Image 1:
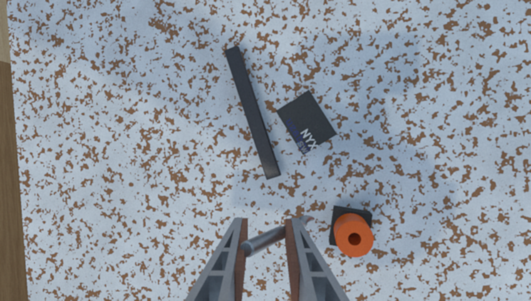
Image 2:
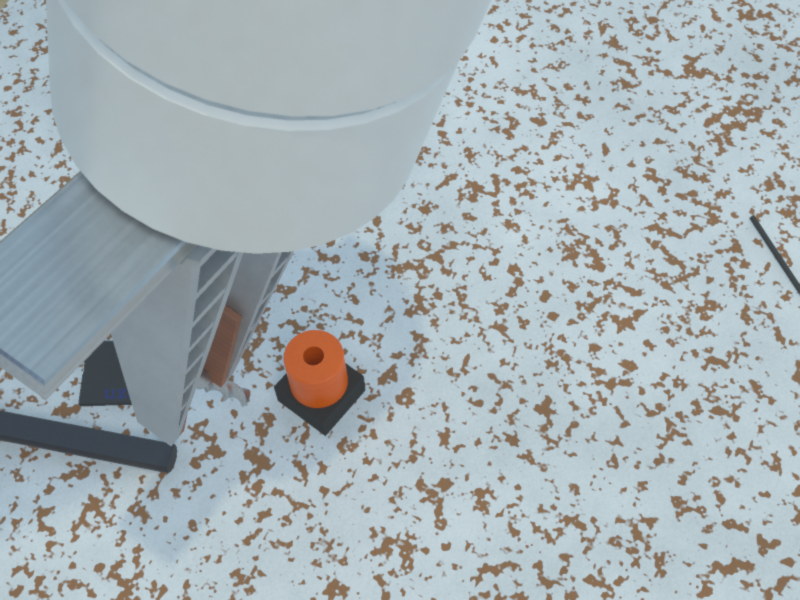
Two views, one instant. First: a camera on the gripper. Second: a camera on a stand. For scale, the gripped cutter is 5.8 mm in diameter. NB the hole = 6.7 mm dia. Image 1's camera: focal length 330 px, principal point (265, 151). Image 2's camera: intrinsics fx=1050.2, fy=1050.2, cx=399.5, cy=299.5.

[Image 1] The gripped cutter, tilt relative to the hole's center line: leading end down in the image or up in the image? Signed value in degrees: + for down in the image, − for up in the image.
+1
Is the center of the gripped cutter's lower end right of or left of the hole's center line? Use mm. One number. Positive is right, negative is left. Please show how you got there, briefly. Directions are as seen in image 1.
Leading end at (309, 218), hole at (354, 239)
Gap along the axis ≈ 1.1 mm
Pushed straight in, it lands at (309, 218)
Its miss has a component of 45.2 px left
Scale that way ≈ 1.96 px/mm
Offset = 45.2 / 1.96 = 23.1 mm
Final answer: -23.1
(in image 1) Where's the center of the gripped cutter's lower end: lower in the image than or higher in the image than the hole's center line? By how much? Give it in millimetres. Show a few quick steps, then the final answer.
Leading end at (309, 218), hole at (354, 239)
Gap along the axis ≈ 1.1 mm
Pushed straight in, it lands at (309, 218)
Its miss has a component of 19.2 px up in the image
Scale that way ≈ 1.92 px/mm
Offset = 19.2 / 1.92 = 10.0 mm
Final answer: higher, 10.0 mm
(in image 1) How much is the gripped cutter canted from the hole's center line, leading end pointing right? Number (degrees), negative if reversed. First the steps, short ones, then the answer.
Leading end at (309, 218)
50 mm back along its center line: (264, 240)
If it were straight, that would be at (306, 247)
The difference has a component of 42.6 px left
At about 2.63 px/mm, that's 42.6 / 2.63 = 16.2 mm
Its back end leans asin(16.2 / 50) = 19° that way, so its leading end points right
Final answer: +19
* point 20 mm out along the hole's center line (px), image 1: (359, 251)
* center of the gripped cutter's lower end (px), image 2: (245, 398)
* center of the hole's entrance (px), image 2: (313, 355)
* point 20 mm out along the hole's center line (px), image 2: (307, 325)
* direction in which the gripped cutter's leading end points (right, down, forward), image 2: [0.21, 0.24, 0.95]
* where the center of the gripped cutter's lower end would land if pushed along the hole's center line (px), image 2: (246, 399)
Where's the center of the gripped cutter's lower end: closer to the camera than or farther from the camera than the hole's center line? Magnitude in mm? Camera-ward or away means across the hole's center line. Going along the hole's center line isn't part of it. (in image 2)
closer, 8.2 mm
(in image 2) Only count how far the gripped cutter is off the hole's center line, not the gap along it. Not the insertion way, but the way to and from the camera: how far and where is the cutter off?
8.2 mm too close to the camera
